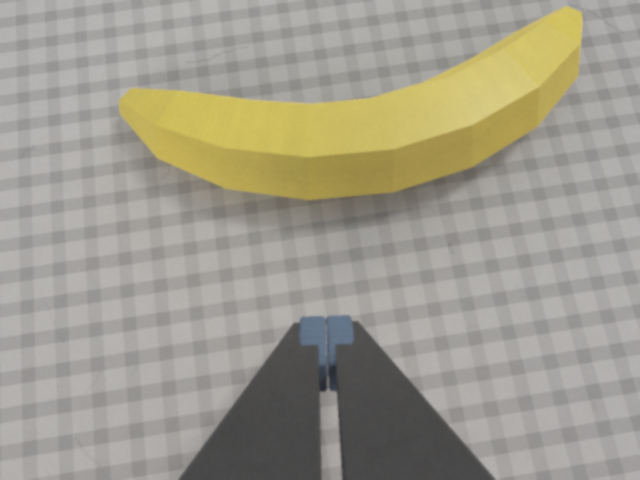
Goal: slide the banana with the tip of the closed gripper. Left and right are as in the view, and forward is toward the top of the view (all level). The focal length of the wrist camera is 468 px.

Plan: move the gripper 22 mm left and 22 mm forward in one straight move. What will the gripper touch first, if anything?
Nothing
